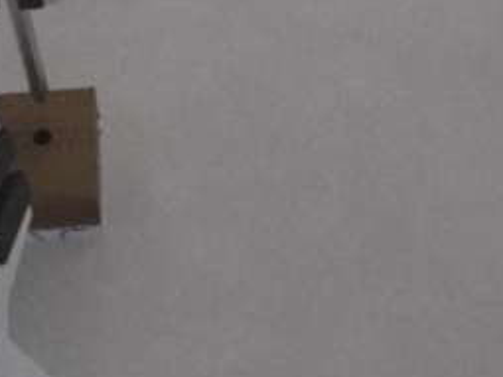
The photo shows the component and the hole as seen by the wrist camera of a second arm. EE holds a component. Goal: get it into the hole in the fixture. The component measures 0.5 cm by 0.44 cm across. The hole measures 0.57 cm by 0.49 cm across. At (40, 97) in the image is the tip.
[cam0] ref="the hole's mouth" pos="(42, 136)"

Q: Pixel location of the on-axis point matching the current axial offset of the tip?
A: (38, 124)
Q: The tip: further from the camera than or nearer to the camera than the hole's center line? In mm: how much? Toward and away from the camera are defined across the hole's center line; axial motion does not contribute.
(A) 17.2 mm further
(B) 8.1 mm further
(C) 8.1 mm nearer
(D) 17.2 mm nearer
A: B
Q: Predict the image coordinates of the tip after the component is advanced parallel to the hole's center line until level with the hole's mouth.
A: (44, 110)
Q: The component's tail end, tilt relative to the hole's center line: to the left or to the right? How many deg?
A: 0°
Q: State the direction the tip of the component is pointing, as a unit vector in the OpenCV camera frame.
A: [0.02, 0.59, 0.80]
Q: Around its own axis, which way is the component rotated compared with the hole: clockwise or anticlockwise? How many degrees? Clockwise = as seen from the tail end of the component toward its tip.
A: Hard to tell from this view: somewhere between 8° clockwise and 22° anticlockwise. I'd look again from closer, or from another side.
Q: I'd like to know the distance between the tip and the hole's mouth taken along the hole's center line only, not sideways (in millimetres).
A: 6.2
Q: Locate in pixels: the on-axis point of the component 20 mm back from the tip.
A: (29, 52)
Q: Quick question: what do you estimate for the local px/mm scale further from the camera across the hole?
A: 3.2
